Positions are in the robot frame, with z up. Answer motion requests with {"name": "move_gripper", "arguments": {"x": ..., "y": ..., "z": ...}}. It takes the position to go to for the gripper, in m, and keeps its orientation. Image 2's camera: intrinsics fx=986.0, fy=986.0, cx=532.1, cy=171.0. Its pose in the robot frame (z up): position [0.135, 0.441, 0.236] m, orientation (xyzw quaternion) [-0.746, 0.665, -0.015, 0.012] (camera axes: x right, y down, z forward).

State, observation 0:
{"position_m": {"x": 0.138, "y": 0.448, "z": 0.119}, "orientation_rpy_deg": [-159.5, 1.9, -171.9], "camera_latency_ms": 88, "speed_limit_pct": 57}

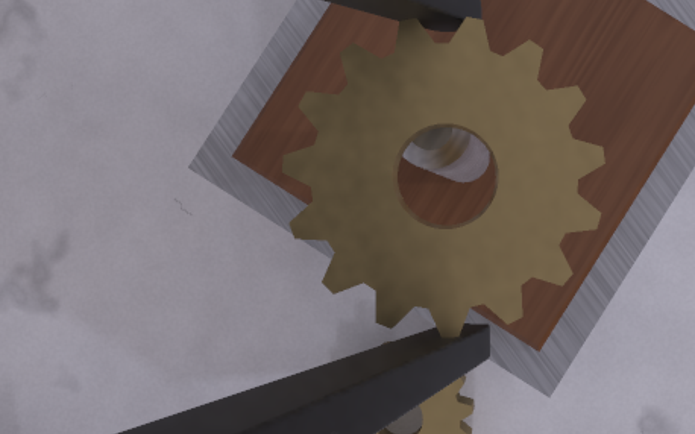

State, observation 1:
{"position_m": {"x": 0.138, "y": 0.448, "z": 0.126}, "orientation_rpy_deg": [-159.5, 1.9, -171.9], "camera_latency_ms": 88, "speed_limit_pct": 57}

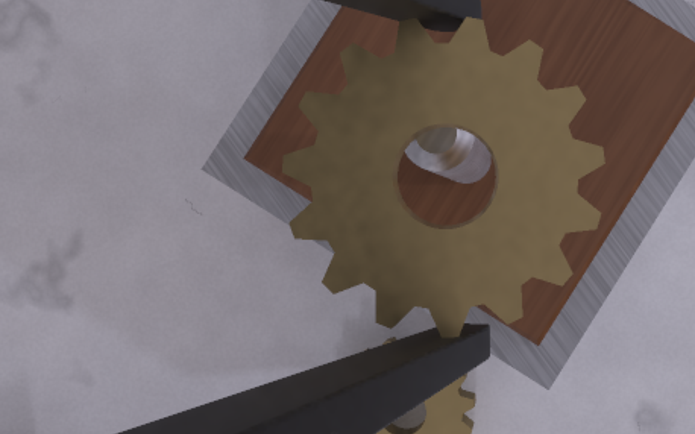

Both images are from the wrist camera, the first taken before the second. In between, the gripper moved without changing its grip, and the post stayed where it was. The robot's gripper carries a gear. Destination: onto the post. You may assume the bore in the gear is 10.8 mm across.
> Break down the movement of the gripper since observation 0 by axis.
{"x": 0.000, "y": 0.000, "z": 0.007}

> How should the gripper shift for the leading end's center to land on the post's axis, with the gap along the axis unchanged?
{"name": "move_gripper", "arguments": {"x": 0.143, "y": 0.451, "z": 0.126}}

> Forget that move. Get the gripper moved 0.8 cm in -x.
{"name": "move_gripper", "arguments": {"x": 0.130, "y": 0.448, "z": 0.126}}
